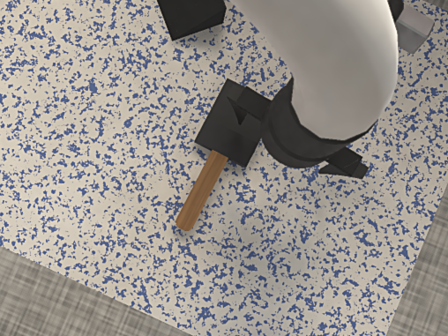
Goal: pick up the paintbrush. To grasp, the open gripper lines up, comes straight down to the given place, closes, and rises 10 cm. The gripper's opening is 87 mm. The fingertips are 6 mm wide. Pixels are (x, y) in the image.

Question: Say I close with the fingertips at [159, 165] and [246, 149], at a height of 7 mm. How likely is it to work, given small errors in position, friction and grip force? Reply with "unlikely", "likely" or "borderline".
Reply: unlikely
